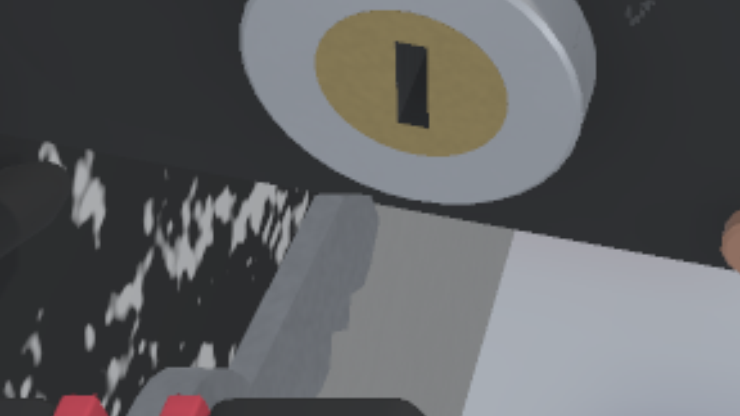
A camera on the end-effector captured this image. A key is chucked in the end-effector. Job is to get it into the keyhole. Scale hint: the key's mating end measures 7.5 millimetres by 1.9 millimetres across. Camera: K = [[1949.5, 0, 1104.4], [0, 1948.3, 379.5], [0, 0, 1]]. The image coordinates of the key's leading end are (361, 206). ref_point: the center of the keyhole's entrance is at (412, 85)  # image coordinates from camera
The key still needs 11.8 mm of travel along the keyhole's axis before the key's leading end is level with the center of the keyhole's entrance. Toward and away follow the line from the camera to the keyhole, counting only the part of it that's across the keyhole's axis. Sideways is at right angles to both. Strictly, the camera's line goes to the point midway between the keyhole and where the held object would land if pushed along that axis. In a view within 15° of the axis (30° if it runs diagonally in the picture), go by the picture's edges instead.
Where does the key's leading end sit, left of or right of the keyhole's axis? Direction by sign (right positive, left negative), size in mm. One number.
0
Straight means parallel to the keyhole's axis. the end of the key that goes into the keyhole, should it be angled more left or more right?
left
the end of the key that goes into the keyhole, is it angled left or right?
right
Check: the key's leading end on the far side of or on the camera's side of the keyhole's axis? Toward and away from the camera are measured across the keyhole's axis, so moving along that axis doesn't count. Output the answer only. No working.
far side
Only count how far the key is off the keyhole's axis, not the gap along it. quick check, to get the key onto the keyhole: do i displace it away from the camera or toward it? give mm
toward the camera, 1 mm
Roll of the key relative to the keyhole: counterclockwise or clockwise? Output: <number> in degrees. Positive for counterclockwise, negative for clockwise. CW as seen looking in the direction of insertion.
+14
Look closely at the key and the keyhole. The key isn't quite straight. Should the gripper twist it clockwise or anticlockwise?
clockwise
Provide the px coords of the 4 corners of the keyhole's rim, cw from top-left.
(394, 40), (427, 47), (428, 128), (397, 122)
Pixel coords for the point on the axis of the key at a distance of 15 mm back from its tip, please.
(283, 367)
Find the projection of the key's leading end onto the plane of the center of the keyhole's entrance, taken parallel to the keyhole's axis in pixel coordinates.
(406, 94)
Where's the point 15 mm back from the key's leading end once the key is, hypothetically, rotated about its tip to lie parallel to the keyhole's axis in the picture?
(295, 369)
